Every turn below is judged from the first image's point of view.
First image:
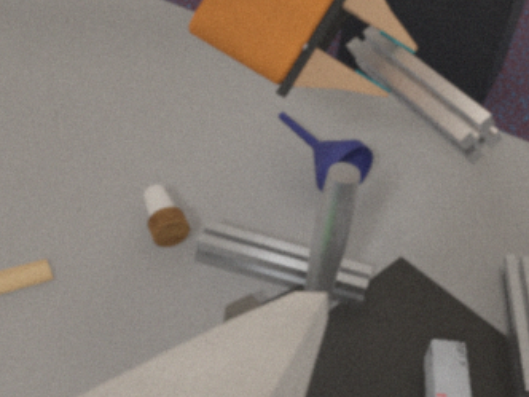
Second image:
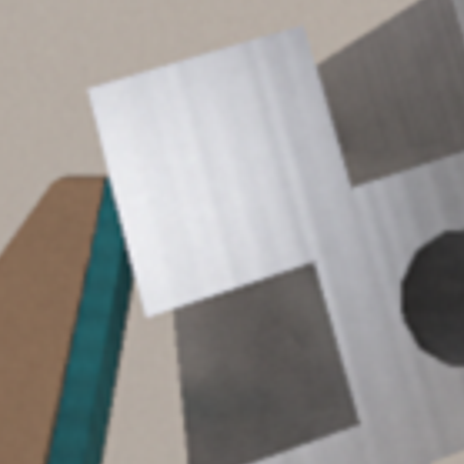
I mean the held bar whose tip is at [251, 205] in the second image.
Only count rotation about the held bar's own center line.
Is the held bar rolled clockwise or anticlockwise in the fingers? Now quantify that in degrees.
Clockwise, 18 degrees
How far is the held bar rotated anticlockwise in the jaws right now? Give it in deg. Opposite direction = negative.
-18
